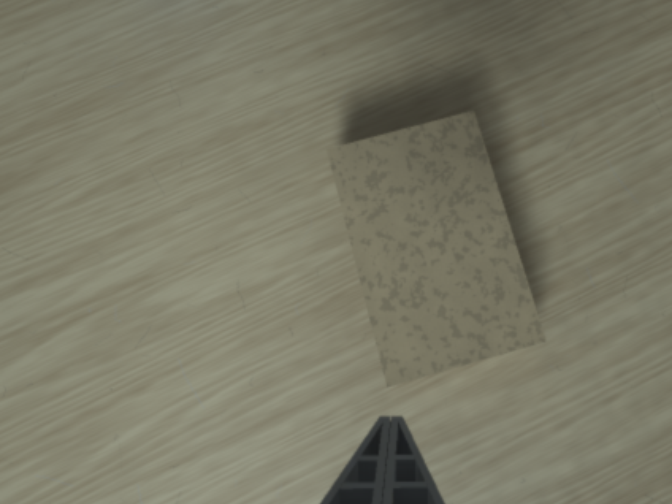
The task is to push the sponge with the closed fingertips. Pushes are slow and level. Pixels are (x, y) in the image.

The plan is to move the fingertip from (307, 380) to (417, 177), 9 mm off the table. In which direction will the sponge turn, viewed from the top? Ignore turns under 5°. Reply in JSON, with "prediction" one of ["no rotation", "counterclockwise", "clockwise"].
{"prediction": "clockwise"}
